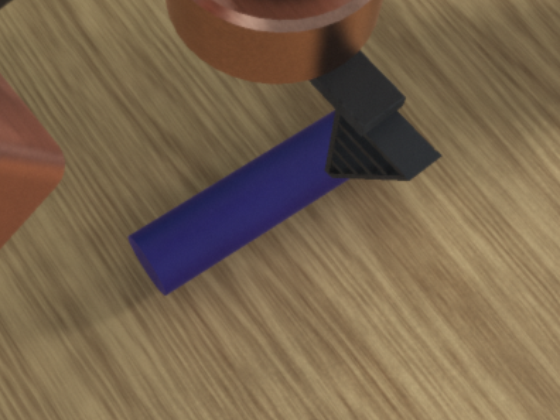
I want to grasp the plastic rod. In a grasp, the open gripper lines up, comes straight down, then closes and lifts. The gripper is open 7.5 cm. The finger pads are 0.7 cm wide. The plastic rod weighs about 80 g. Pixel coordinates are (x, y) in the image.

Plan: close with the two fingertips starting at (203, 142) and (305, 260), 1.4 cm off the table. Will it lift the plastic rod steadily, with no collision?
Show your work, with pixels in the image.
Way in: clear.
The fingers overlap it by 1.8 cm from their tips.
Width at the pads: 3.1 cm
Once gripped, the pads press on it head-on.
Weight: about 80 g
Center of mass: (254, 198), 0.0 cm horizontally from the middle of where it's gripped
The pads can hold that.
Answer: Yes
